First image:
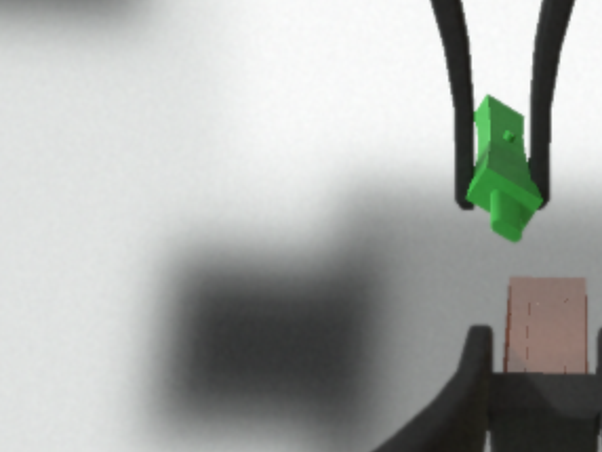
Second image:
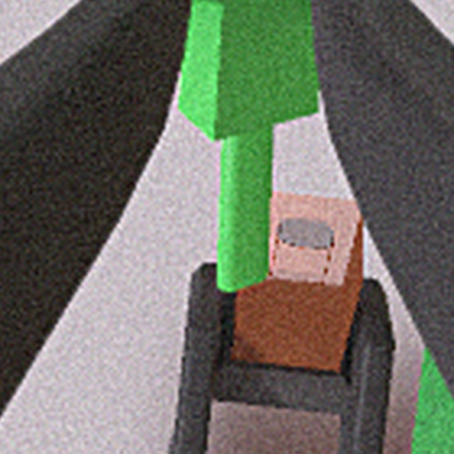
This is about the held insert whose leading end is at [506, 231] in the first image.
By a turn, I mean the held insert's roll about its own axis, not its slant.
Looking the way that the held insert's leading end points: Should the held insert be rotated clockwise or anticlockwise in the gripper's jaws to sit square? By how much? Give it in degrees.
32° clockwise
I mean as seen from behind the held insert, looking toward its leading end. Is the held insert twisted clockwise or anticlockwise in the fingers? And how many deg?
32° anticlockwise
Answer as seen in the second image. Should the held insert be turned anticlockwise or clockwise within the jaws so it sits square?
Clockwise
